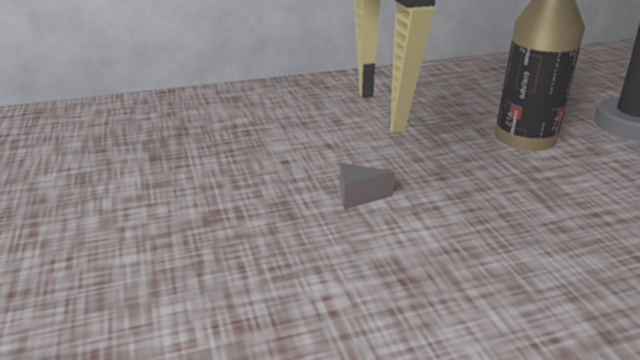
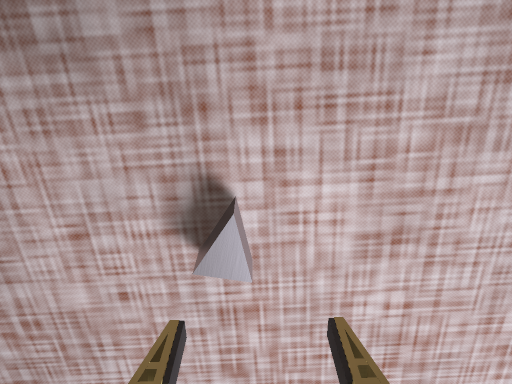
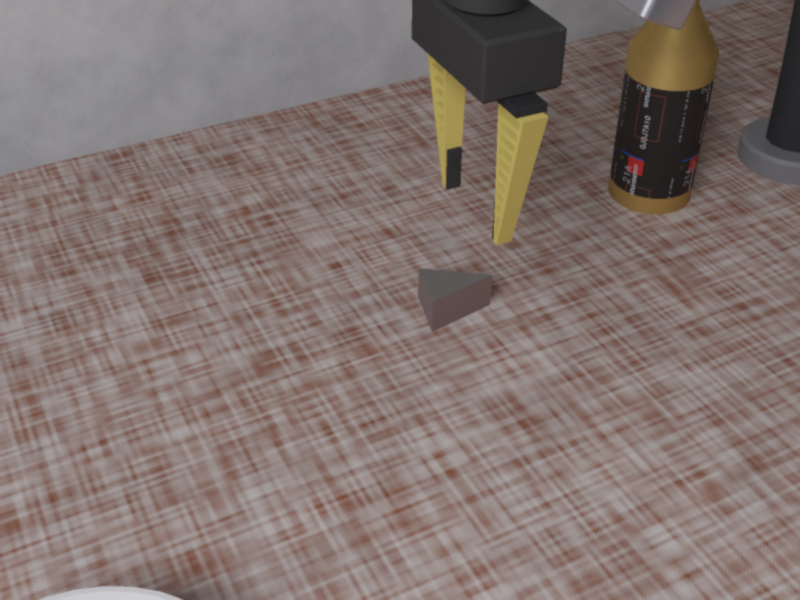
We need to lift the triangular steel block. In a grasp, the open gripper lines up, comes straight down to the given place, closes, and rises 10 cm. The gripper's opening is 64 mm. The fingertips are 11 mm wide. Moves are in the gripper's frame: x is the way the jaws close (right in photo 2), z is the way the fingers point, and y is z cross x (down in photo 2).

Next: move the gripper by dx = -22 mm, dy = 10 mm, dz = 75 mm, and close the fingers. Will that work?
Yes.

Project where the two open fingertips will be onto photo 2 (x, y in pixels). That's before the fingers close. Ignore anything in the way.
(175, 253) and (270, 252)

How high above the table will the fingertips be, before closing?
20 mm

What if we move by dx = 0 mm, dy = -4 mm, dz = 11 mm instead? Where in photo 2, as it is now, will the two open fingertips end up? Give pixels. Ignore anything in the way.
(189, 304) and (323, 302)

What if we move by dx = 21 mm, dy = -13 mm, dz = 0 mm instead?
(231, 305) and (377, 302)

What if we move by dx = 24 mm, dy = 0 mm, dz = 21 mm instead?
(241, 295) and (366, 293)

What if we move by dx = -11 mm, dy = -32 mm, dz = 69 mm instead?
(183, 201) and (288, 199)
